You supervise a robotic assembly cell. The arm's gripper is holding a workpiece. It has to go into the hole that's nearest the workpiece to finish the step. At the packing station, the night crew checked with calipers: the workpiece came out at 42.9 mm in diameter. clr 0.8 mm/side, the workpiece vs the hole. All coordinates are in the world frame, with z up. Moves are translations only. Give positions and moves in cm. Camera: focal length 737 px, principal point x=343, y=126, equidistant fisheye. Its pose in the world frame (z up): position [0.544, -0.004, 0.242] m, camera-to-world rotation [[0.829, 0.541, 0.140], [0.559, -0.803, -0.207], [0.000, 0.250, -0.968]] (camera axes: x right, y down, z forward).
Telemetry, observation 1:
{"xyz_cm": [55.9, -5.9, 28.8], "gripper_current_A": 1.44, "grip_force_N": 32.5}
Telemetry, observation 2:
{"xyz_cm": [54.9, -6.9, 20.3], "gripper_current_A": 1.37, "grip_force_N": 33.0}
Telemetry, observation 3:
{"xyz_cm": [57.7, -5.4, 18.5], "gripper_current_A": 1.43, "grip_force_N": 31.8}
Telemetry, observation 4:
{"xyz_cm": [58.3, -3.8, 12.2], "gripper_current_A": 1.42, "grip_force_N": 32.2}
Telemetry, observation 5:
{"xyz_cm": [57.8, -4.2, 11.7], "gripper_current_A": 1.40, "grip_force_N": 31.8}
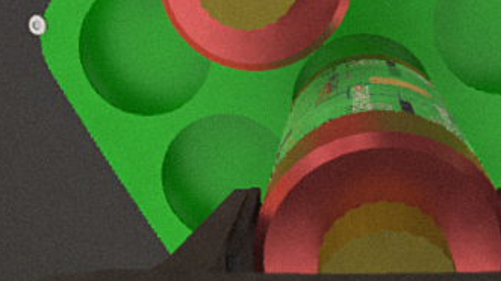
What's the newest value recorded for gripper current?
1.40 A
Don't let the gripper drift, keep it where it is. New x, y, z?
[57.8, -4.2, 11.7]
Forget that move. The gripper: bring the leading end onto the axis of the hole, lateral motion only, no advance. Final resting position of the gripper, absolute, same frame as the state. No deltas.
[57.8, -4.2, 11.7]
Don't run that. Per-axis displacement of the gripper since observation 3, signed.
[0.1, 1.2, -6.8]
